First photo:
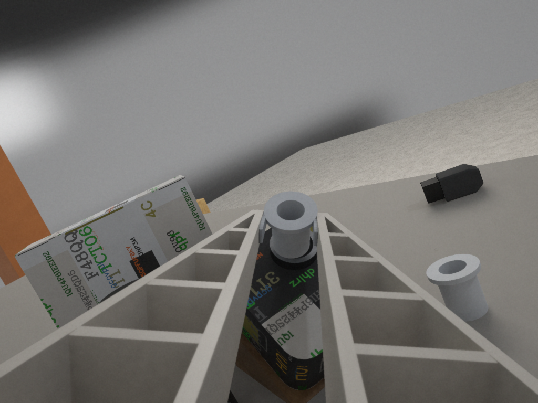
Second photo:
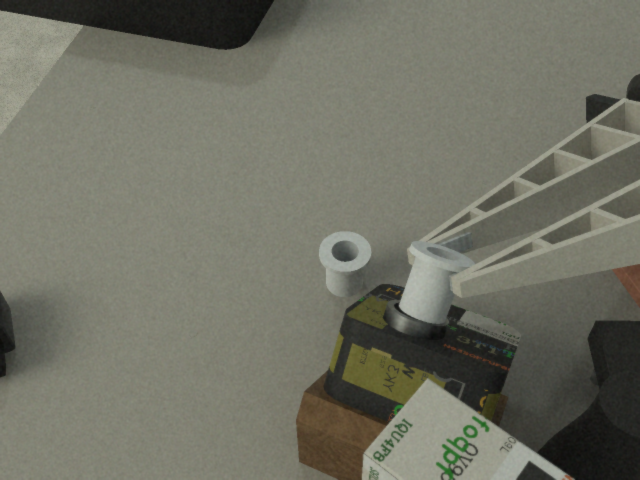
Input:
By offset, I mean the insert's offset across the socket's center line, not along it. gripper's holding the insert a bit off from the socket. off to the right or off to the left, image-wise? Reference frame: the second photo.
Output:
to the right

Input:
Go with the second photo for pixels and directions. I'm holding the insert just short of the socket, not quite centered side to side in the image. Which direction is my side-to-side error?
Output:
Rightward.

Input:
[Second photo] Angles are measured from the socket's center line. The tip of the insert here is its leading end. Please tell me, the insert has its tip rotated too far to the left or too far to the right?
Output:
Too far to the left.

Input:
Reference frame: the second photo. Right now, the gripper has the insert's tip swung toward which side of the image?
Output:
Left

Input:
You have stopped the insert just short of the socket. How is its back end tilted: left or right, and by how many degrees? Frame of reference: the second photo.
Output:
Right, 2°
